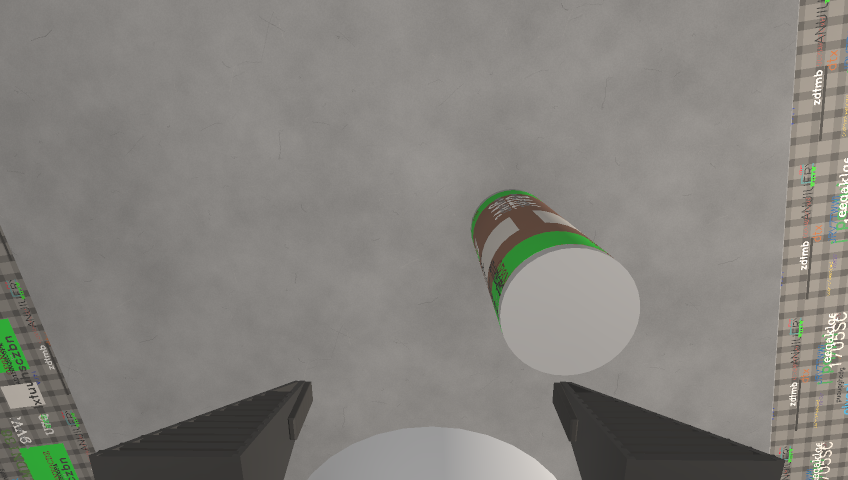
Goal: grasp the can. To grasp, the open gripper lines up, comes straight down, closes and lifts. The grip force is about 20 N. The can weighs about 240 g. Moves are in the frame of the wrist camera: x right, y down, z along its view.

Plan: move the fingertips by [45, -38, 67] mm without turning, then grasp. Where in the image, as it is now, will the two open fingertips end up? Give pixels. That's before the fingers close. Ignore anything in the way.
[442, 263] and [606, 263]

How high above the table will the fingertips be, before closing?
91 mm

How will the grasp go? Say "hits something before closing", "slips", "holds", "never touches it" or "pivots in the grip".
holds

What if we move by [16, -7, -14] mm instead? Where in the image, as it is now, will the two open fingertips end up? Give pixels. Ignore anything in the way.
[353, 384] and [621, 385]

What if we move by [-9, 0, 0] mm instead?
[285, 390] and [525, 391]
